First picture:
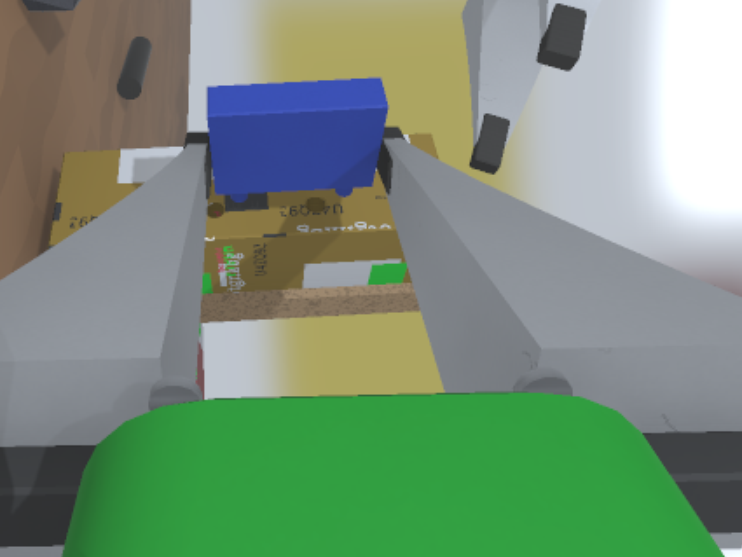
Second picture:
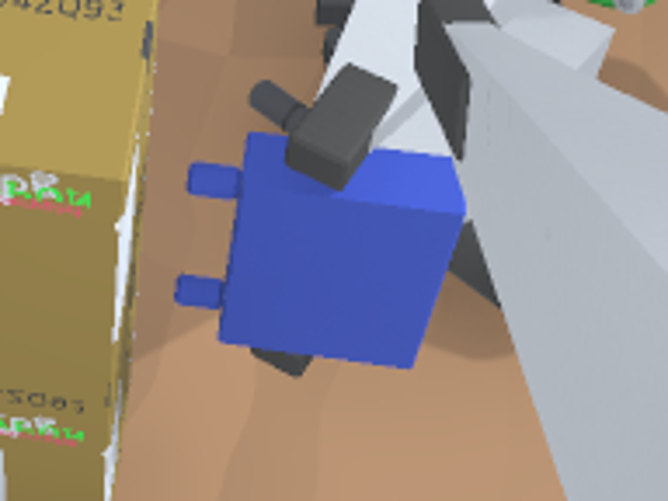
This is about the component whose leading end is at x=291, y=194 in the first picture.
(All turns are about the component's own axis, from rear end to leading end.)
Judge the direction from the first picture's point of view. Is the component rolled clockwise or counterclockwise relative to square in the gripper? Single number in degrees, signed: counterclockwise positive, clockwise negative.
2

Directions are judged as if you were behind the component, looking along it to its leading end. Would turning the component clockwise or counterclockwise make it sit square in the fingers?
clockwise

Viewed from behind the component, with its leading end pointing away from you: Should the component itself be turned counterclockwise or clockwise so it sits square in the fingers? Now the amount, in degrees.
clockwise, 2°
